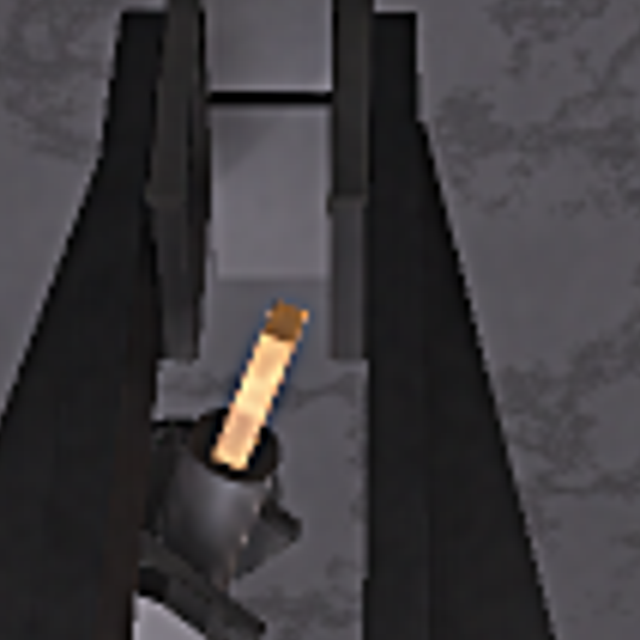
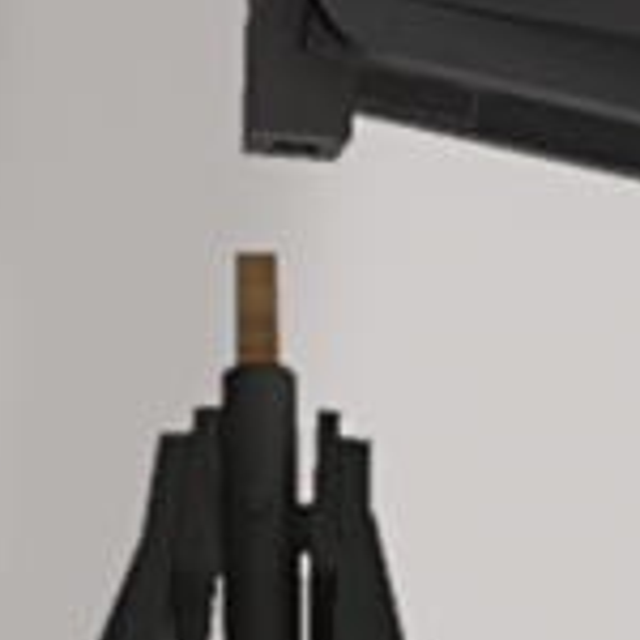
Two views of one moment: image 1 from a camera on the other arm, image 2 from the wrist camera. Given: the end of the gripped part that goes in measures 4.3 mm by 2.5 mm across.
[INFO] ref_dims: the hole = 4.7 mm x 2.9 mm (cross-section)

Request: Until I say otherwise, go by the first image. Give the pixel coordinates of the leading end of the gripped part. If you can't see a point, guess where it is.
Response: (285, 322)
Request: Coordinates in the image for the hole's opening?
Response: (279, 231)
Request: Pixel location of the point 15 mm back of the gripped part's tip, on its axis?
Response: (229, 461)
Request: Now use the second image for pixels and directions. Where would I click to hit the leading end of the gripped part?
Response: (256, 258)
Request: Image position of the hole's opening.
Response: (295, 147)
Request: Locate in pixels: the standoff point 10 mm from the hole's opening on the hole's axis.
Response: (292, 246)
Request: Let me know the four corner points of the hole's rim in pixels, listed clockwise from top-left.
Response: (275, 140), (321, 144), (315, 153), (269, 149)
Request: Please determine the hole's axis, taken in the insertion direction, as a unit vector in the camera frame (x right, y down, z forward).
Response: [0.02, -0.99, 0.10]
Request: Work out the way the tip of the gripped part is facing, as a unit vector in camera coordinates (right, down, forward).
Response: [-0.04, -0.92, 0.40]
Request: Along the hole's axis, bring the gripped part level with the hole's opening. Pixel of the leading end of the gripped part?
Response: (260, 143)
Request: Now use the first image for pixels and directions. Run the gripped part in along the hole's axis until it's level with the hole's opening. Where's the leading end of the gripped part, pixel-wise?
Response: (281, 199)
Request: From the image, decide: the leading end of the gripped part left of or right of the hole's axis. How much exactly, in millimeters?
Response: 0 mm
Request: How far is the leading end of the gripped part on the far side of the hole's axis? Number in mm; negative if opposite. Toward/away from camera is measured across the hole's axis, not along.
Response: +4
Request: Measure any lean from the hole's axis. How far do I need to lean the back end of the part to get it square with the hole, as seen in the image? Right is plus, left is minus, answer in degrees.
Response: 18°
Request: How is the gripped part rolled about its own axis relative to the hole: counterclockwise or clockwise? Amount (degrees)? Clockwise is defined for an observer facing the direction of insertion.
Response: 13 degrees counterclockwise
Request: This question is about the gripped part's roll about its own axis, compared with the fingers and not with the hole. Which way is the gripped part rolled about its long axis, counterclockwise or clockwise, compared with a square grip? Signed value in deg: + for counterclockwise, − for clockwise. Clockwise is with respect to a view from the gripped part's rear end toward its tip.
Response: +1
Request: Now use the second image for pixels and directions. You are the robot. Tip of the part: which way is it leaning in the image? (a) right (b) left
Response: b
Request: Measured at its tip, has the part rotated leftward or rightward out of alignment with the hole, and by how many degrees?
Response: Leftward, 3°
